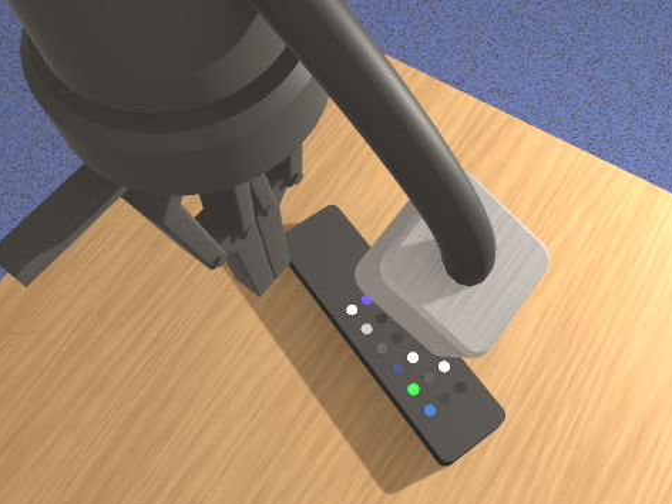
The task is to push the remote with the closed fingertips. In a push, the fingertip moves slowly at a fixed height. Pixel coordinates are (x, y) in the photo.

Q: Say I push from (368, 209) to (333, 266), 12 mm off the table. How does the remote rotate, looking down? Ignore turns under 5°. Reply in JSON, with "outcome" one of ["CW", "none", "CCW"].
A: {"outcome": "CCW"}

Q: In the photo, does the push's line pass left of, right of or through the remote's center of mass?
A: Left of it

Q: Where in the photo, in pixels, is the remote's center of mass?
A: (385, 328)
